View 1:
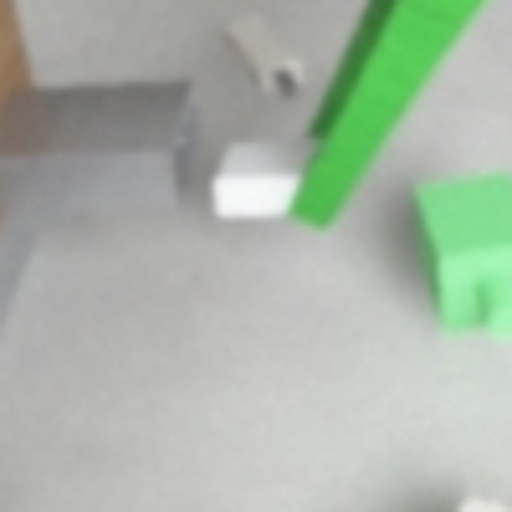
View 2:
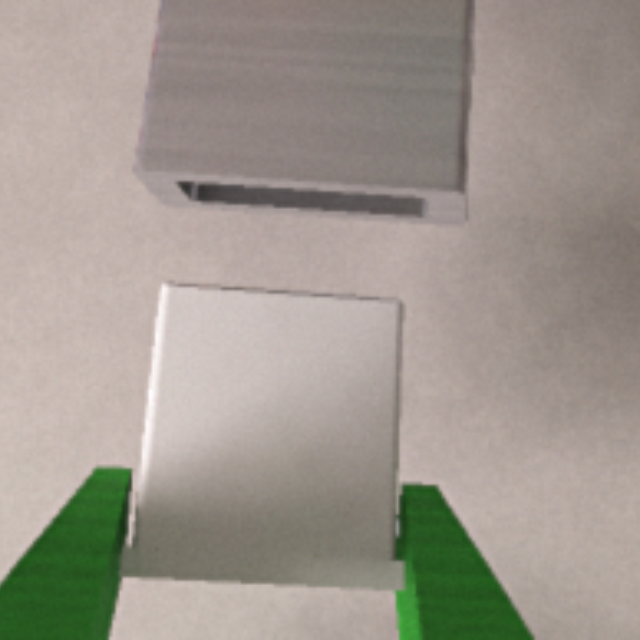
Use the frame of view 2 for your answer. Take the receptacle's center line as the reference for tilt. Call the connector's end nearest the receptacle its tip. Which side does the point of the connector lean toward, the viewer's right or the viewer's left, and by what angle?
The viewer's left, 2°
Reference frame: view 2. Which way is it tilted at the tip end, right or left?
left
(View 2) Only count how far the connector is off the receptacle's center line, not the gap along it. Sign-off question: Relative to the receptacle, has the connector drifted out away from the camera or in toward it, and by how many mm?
Out away from the camera, 7.3 mm
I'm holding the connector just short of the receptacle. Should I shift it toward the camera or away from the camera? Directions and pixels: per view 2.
I should shift it toward the camera.
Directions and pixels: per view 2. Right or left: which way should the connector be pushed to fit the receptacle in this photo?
It should be pushed to the right.
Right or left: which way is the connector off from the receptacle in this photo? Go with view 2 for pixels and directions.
It's off to the left.
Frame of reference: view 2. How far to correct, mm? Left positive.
-1.2 mm
